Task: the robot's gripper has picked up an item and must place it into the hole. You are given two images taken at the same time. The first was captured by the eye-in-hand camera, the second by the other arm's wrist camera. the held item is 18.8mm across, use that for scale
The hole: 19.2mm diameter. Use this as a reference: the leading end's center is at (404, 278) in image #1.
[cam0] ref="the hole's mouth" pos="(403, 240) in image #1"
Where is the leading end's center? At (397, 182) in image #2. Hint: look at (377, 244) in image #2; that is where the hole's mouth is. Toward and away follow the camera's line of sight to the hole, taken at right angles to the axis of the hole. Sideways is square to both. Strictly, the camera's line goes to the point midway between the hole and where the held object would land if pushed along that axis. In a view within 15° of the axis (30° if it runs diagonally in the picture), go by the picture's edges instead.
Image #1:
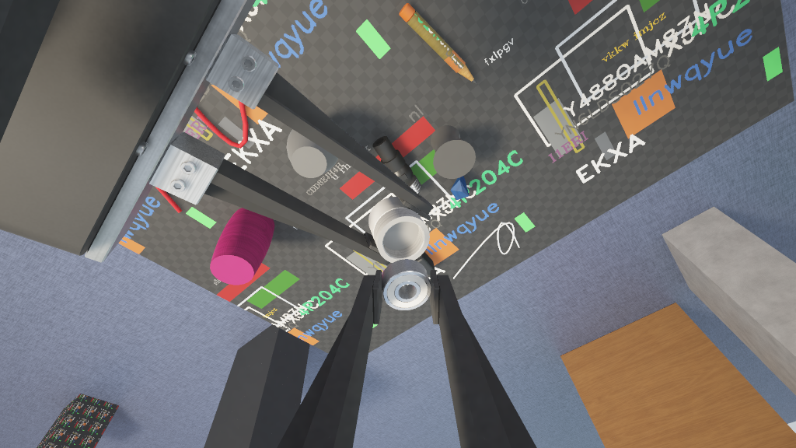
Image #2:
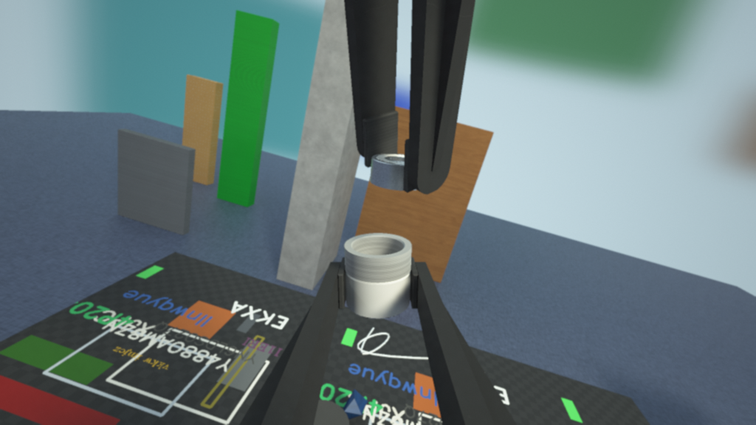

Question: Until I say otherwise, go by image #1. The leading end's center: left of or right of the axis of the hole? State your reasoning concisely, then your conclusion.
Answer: Leading end at (404, 278), hole at (403, 240)
Gap along the axis ≈ 23.9 mm
Pushed straight in, it lands at (390, 248)
Its miss has a component of 15.6 px left
Scale that way ≈ 2.18 px/mm
Offset = 15.6 / 2.18 = 7.2 mm
Answer: left
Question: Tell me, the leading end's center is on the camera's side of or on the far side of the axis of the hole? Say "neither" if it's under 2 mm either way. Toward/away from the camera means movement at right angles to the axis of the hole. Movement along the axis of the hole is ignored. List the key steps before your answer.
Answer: Image #1: leading end at (404, 278), hole at (403, 240)
Image #2: leading end at (397, 182), hole at (377, 244)
Let g be the gap along the axis, d the offset away from image #1's camera, and s the offset to the right in image #1
s ≈ -7.2 mm
In image #1 it looks 13.3 mm out along the axis: 0.55 g + 0.84 d + 0.03 s = 13.3
In image #2 it looks 21.2 mm out along the axis: 0.93 g + 0.32 d + 0.18 s = 21.2
Solving: g = 24.1 mm, d = 0.3 mm
Answer: neither
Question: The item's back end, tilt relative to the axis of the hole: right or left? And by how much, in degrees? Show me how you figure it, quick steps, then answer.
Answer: Leading end at (404, 278)
10 mm back along its center line: (408, 294)
If it were straight, that would be at (411, 294)
The difference has a component of 3.0 px left
At about 2.67 px/mm, that's 3.0 / 2.67 = 1.1 mm
Its back end leans asin(1.1 / 10) = 6° that way, so its leading end points right
Answer: left, 6°
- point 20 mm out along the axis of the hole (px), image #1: (416, 264)
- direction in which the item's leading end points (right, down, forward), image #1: [-0.13, -0.46, 0.88]
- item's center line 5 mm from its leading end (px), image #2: (398, 168)
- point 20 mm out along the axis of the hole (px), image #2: (377, 191)
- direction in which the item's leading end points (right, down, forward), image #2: [-0.08, 0.93, 0.35]
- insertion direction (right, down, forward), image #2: [0.00, 0.96, 0.28]
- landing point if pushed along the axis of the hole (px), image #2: (396, 247)
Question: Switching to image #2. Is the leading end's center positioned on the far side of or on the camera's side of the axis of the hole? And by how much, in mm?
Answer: camera's side, 2.7 mm
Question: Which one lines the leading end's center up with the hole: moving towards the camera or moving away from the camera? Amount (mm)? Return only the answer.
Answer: away, 2.7 mm
